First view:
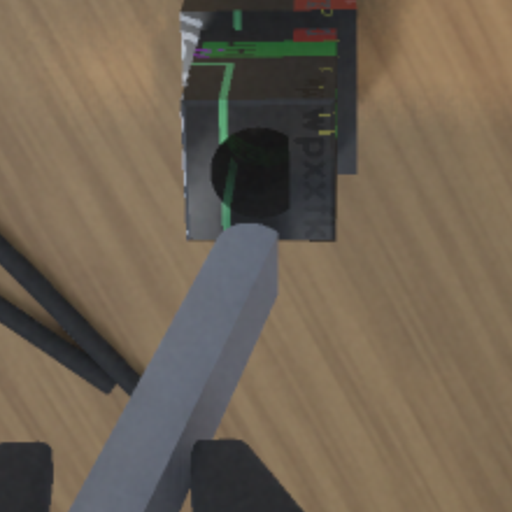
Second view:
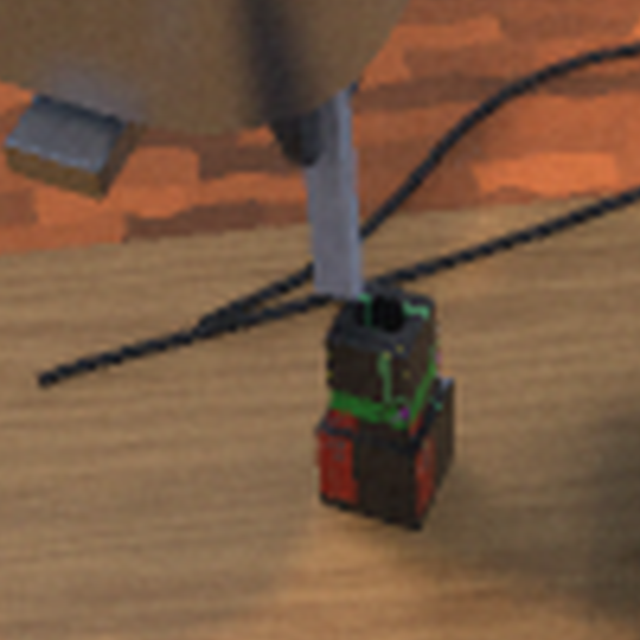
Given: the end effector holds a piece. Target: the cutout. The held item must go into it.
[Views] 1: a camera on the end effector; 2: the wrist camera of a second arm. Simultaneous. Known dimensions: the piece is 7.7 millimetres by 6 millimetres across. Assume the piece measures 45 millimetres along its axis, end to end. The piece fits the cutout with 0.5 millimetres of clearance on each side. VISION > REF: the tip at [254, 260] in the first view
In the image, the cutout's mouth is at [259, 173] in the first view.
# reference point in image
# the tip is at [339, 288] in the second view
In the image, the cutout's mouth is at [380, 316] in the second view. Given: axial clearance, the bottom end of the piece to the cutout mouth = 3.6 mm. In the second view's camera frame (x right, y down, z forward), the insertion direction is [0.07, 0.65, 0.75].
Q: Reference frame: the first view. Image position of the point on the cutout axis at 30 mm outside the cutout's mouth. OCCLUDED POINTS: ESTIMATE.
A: [237, 327]
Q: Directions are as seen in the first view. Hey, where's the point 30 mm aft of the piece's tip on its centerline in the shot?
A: [152, 467]
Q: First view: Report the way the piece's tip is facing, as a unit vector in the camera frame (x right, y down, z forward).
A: [0.28, -0.43, 0.86]
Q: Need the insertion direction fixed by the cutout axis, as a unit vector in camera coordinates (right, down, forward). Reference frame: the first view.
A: [0.09, -0.34, 0.94]
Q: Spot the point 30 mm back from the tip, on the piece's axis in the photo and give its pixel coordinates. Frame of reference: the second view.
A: [325, 122]
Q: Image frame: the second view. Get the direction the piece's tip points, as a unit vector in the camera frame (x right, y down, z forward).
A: [0.08, 0.80, 0.59]
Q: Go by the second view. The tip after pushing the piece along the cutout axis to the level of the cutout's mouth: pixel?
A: [340, 304]
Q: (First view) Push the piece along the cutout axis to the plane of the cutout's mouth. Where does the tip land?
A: [256, 243]
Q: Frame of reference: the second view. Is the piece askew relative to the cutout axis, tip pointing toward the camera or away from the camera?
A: Toward
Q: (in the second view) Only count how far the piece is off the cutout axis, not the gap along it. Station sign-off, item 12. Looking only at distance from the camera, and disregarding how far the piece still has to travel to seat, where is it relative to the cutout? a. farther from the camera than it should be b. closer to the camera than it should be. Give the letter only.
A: a
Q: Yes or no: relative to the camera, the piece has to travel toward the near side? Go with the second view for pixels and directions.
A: Yes
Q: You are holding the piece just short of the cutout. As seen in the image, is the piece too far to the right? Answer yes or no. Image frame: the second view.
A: No
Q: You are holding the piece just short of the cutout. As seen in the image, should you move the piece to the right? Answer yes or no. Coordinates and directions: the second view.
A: Yes
